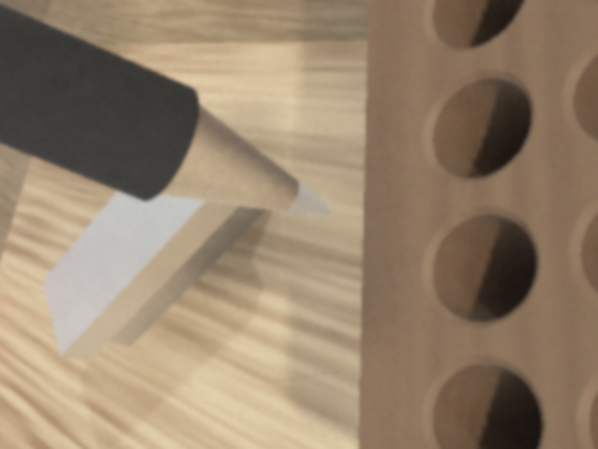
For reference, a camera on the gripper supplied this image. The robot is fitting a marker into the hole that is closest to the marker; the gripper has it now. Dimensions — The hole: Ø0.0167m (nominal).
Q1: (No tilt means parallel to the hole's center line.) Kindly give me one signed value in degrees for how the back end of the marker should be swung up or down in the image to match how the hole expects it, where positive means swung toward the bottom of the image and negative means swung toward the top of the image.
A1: +3°

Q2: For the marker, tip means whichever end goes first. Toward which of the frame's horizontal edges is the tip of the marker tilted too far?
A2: Toward the bottom edge

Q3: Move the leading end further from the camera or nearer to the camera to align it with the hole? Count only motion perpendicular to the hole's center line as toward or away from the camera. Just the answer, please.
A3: Further

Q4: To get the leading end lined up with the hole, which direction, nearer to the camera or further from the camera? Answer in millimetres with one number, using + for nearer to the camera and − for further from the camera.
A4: -2.0

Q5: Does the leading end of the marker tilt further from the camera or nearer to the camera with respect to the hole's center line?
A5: Nearer

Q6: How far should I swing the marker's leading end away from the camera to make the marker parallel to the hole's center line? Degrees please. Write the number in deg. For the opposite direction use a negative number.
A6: 14
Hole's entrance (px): (477, 266)
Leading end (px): (326, 211)
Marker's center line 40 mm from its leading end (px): (59, 99)
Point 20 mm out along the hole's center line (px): (387, 235)
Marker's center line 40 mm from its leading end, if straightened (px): (81, 125)
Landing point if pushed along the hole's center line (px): (490, 267)
